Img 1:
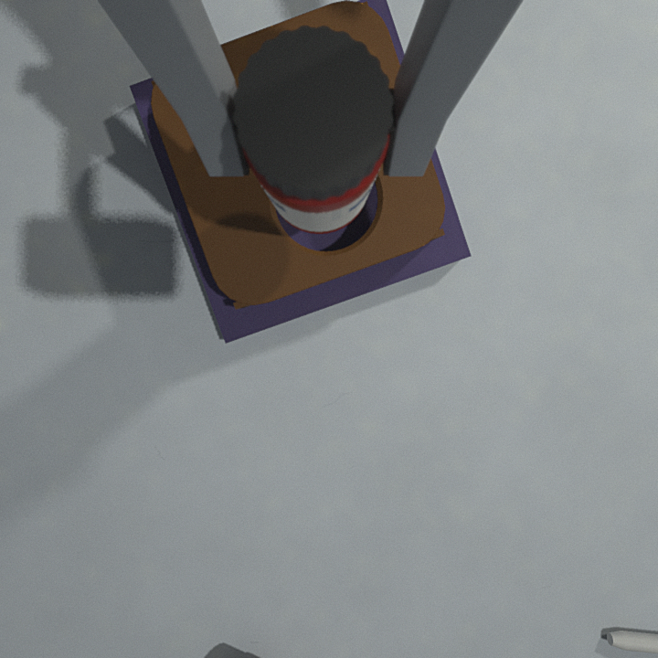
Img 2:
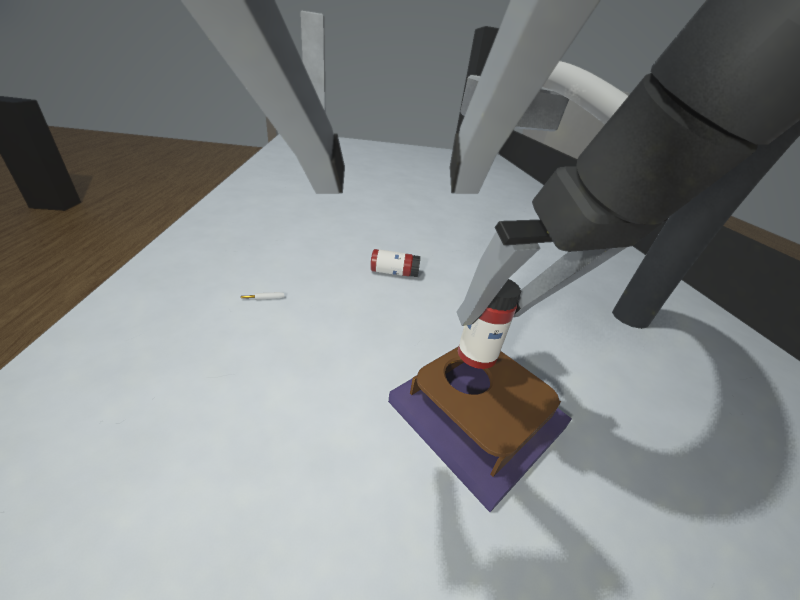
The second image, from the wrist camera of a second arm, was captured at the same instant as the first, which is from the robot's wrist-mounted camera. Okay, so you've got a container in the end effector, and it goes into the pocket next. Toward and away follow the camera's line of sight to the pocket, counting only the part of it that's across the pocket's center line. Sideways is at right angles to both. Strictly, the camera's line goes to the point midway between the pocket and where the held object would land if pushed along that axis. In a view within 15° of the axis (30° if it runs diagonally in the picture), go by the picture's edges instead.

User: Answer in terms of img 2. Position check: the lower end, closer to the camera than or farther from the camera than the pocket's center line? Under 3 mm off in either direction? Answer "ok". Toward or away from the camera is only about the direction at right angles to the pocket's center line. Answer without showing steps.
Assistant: ok
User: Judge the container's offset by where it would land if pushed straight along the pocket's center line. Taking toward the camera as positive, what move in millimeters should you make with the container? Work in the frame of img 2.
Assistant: 2 mm
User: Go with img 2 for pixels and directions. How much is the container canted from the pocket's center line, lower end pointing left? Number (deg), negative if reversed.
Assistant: 0
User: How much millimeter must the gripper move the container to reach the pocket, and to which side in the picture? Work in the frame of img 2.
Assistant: 2 mm to the left
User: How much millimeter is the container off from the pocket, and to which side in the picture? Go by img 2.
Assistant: 2 mm to the right
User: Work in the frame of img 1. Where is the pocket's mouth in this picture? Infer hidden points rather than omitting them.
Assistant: [326, 198]
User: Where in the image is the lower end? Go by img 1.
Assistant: [319, 185]
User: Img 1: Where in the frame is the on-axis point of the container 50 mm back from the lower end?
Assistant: [316, 145]
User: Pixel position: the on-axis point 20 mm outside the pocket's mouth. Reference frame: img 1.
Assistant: [325, 188]
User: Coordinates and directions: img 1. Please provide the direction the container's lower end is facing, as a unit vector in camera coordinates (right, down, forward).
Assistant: [0.00, -0.08, 1.00]
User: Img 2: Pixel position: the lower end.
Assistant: [476, 355]
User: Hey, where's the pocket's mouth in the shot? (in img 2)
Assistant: [468, 374]
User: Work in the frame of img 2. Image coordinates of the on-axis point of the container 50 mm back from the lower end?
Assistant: [490, 312]
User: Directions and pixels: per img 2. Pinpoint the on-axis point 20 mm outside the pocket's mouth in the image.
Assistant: [473, 359]
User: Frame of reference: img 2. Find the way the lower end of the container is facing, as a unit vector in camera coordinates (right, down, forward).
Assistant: [-0.12, 0.82, 0.56]
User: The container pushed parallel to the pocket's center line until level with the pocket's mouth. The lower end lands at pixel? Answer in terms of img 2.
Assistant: [470, 374]
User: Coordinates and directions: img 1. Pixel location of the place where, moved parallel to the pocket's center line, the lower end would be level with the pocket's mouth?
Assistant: [320, 198]
